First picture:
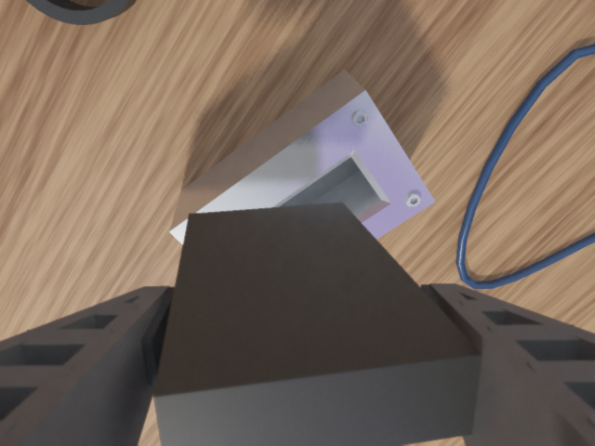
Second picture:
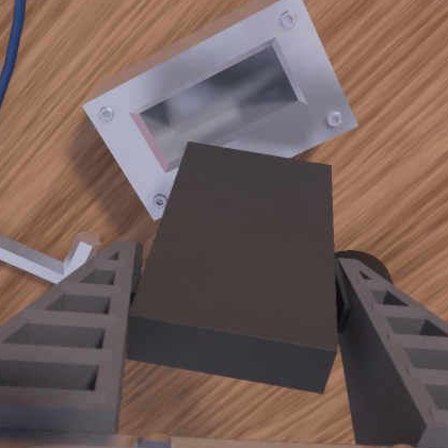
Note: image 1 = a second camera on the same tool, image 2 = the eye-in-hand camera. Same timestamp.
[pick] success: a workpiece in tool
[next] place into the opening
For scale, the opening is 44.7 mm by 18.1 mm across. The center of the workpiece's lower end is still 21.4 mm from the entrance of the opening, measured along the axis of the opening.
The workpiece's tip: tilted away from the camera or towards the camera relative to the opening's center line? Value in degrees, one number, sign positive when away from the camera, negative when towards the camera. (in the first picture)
9.4
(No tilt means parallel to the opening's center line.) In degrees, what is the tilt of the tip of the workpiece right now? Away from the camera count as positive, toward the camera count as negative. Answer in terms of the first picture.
+9.4°
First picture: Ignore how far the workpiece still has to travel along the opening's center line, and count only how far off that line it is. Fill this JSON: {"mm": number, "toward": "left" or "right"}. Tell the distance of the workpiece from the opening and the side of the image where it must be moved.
{"mm": 11, "toward": "right"}
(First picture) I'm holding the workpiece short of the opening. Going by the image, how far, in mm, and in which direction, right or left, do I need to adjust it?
11 mm, right
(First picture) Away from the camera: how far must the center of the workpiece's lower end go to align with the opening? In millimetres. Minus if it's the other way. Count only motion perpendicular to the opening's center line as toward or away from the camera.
12
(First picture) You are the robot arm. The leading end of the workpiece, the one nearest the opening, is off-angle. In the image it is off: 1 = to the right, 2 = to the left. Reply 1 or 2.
2
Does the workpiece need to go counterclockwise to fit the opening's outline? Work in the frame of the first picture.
Yes
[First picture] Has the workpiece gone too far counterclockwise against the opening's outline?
No
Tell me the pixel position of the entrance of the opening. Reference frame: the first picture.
[307, 222]
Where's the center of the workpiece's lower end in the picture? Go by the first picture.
[268, 230]
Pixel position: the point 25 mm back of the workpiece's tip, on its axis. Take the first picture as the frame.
[281, 271]
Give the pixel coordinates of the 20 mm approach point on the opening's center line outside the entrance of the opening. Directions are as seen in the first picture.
[316, 257]
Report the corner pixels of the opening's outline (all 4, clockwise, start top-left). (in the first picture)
[233, 241], [352, 159], [382, 202], [268, 277]
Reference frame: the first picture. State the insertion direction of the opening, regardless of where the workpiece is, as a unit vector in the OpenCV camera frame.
[-0.11, -0.48, 0.87]
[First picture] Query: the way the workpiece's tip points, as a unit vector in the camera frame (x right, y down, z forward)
[-0.16, -0.32, 0.93]
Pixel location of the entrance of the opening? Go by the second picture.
[217, 108]
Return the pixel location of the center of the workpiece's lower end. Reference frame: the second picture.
[255, 172]
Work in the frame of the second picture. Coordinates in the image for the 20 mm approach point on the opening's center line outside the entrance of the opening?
[214, 129]
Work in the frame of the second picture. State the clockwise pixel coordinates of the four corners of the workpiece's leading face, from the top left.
[188, 141], [331, 164], [321, 202], [184, 179]
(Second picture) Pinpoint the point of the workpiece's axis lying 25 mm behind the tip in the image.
[247, 225]
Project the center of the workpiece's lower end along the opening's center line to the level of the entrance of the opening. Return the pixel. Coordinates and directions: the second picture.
[255, 146]
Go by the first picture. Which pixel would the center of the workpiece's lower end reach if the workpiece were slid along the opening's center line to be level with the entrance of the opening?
[264, 195]
